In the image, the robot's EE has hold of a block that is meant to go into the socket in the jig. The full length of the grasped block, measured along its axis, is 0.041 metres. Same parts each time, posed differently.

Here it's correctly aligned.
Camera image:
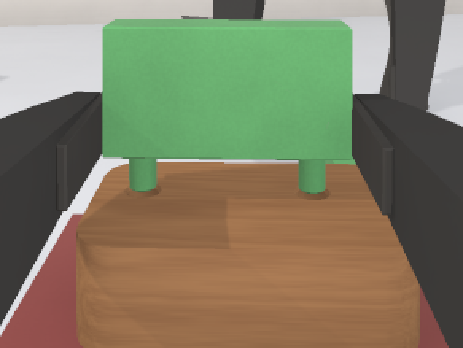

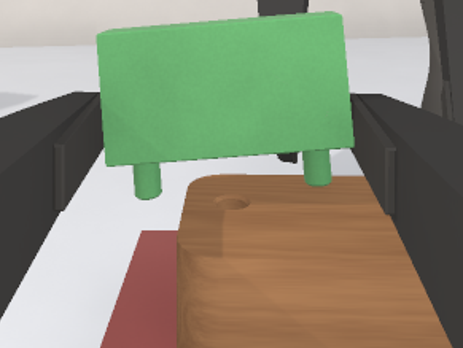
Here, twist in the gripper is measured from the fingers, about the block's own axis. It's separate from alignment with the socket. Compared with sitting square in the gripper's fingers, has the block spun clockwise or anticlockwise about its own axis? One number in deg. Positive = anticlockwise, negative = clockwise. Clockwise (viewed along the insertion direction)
0
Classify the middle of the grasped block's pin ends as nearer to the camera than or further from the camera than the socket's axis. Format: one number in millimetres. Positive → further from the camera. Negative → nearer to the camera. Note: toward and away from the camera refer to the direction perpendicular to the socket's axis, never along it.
+1
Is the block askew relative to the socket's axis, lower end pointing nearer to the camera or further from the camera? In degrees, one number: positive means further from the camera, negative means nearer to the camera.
-1
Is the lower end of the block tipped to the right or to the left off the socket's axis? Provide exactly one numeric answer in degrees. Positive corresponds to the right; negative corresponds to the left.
+5

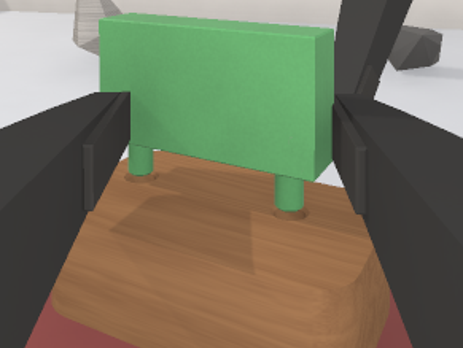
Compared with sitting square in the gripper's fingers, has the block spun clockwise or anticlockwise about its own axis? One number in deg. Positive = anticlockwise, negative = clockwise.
-27
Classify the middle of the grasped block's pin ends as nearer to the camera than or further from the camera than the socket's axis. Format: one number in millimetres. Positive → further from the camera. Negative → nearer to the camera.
0
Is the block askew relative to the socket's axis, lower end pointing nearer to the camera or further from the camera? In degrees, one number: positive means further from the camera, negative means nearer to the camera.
0
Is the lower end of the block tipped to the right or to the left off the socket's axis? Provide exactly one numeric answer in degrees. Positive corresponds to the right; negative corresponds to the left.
0

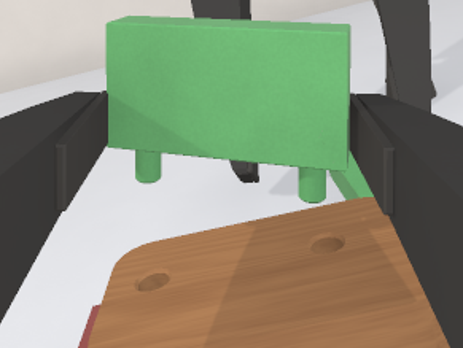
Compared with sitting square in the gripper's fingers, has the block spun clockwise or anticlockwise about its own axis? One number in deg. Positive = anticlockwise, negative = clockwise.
-14
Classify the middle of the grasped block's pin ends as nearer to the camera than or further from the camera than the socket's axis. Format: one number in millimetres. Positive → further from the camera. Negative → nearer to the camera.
+7
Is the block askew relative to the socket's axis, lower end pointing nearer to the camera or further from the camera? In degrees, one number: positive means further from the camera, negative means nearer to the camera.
+1
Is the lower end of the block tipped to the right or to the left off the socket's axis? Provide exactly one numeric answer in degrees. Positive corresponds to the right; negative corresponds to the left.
-12
